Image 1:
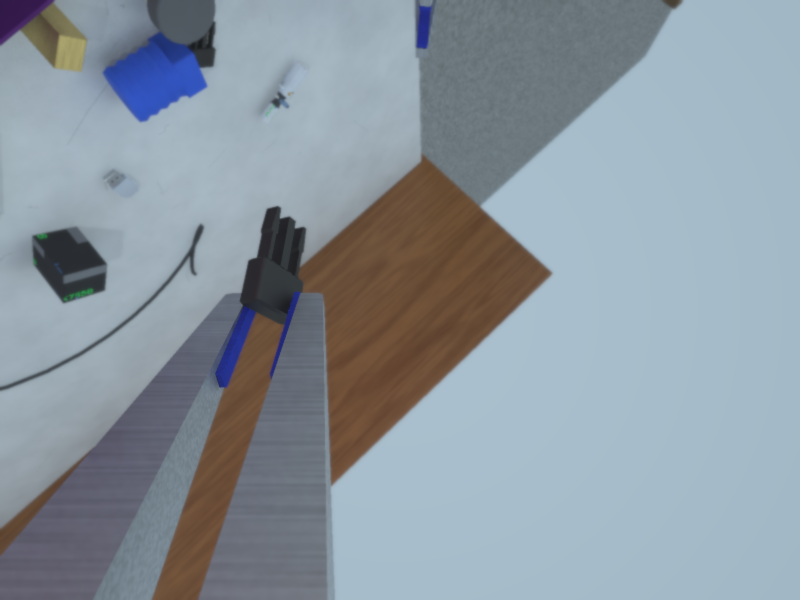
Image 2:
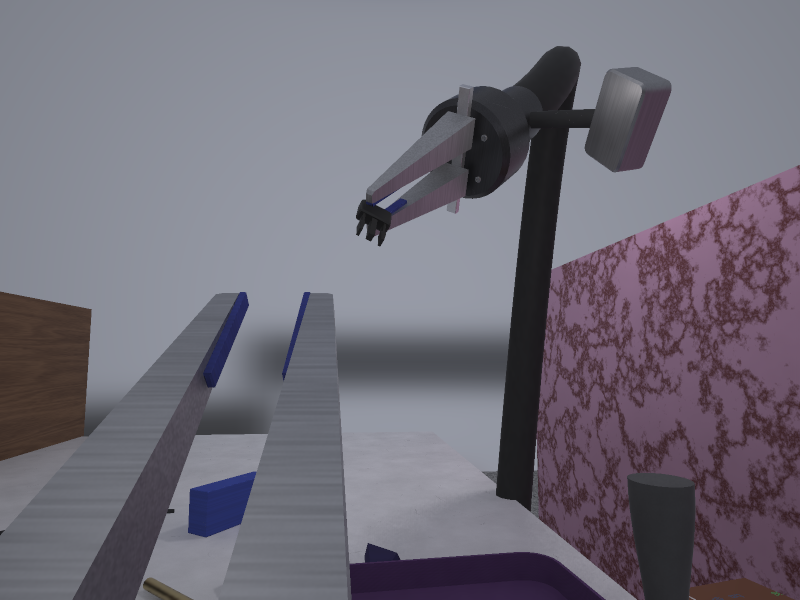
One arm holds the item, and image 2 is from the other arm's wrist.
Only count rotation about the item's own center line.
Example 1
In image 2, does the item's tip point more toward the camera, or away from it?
toward
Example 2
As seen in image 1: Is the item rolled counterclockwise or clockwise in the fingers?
counterclockwise
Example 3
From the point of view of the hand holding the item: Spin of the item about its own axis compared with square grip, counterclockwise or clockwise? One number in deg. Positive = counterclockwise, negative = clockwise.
+27
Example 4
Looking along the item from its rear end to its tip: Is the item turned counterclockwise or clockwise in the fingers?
counterclockwise
